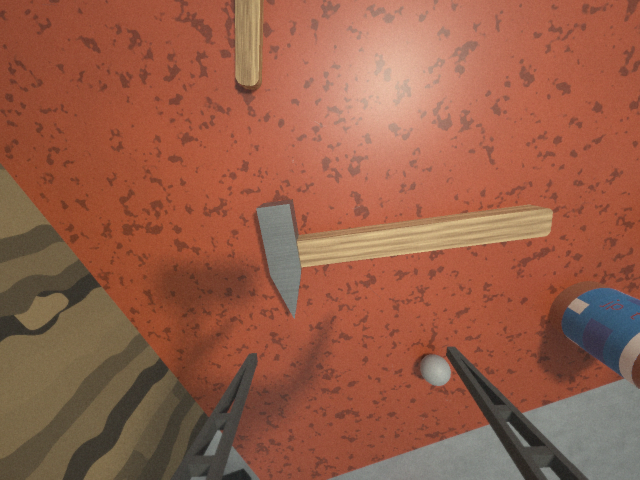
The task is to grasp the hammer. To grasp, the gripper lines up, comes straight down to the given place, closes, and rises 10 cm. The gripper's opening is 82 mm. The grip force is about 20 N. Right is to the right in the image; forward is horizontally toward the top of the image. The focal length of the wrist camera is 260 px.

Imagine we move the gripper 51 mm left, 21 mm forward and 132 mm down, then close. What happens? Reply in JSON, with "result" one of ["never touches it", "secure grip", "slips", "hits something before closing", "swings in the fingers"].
{"result": "secure grip"}

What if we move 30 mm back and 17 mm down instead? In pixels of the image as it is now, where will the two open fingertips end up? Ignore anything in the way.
[268, 380] and [423, 375]

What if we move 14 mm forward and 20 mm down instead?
[264, 305] and [431, 299]
